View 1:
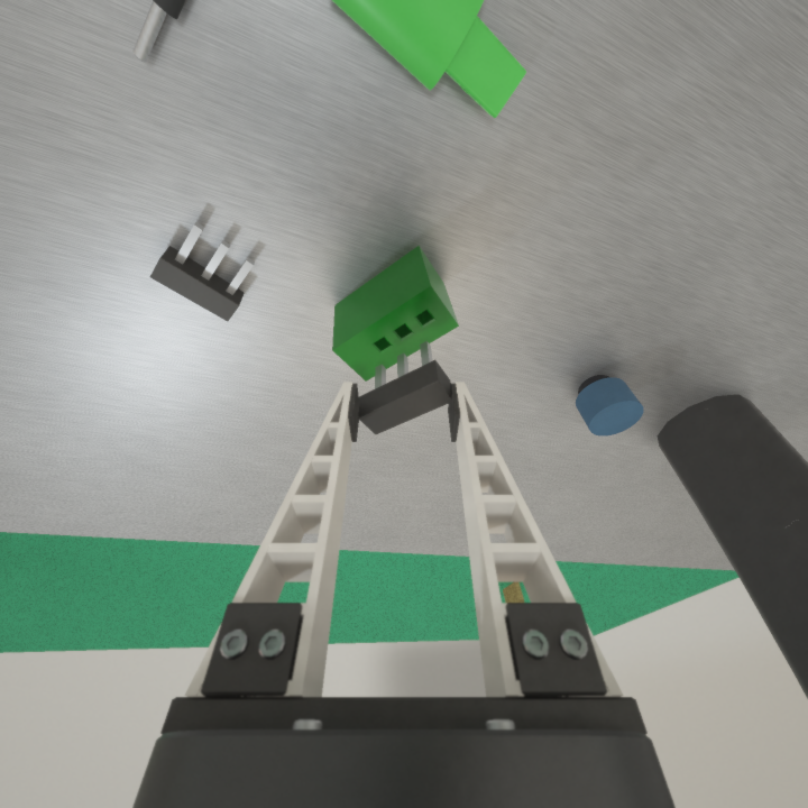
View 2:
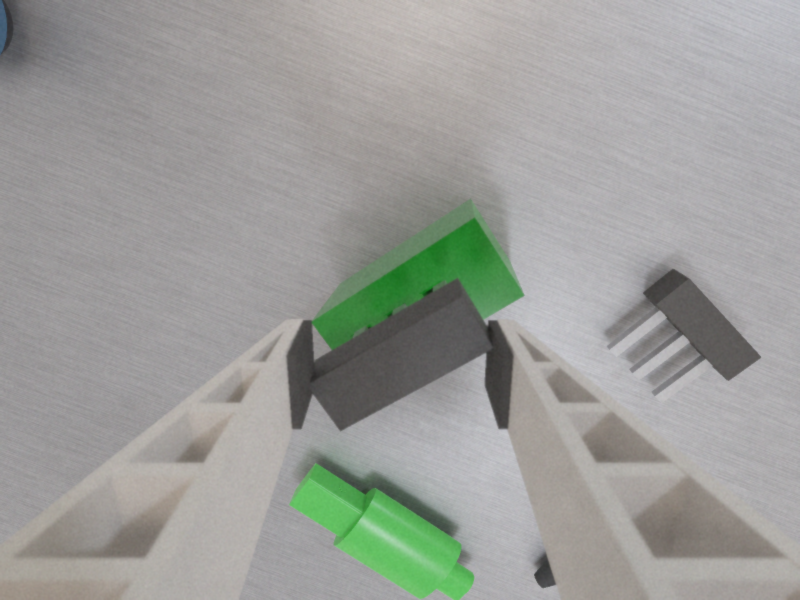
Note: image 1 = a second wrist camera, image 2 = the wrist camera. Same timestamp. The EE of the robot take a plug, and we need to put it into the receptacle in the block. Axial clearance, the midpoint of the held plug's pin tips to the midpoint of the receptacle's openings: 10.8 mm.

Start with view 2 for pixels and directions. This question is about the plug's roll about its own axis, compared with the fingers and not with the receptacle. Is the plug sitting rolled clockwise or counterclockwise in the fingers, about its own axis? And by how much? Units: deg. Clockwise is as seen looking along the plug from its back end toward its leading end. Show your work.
Across its leading end, its midline runs from [358, 337] to [448, 285]
Square in the fingers, that would run from [349, 311] to [455, 312]
So it's rolled about 32° counterclockwise
=> 32 degrees counterclockwise

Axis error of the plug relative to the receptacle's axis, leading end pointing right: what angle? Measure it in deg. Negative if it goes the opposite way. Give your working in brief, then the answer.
Leading end at [402, 312]
30 mm back along its center line: [399, 359]
If it were straight, that would be at [388, 359]
The difference has a component of 9.9 px right
At about 4.83 px/mm, that's 9.9 / 4.83 = 2.0 mm
Its back end leans asin(2.0 / 30) = 4° that way, so its leading end points left
=> -4

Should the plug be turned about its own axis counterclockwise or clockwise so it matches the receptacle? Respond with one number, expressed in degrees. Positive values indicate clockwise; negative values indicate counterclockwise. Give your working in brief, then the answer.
Across its leading end, its midline runs from [358, 337] to [448, 285]
Matched to the receptacle, that would run from [359, 339] to [447, 283]
So it's rolled about 2° clockwise
=> -2

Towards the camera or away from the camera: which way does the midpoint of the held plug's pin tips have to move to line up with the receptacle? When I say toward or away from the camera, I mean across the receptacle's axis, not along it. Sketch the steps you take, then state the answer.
View 2: leading end at [402, 312], receptacle at [401, 319]
View 1: leading end at [402, 357], receptacle at [403, 332]
Let g be the gap along the axis, d the offset away from view 2's camera, and s the offset to the right in view 2
s ≈ -0.2 mm
In view 2 it looks -2.0 mm out along the axis: 0.35 g + 0.94 d = -2.0
In view 1 it looks 10.9 mm out along the axis: 0.58 g - 0.75 d - 0.32 s = 10.9
Solving: g = 10.8 mm, d = -6.1 mm
=> Away
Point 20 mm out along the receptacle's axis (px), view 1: [407, 359]
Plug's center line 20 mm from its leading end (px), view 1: [403, 387]
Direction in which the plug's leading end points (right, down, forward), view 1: [-0.03, -0.72, 0.70]
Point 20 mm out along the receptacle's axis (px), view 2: [393, 346]
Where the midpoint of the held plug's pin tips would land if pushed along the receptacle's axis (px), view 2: [406, 299]
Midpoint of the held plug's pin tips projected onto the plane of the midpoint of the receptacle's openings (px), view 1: [400, 342]
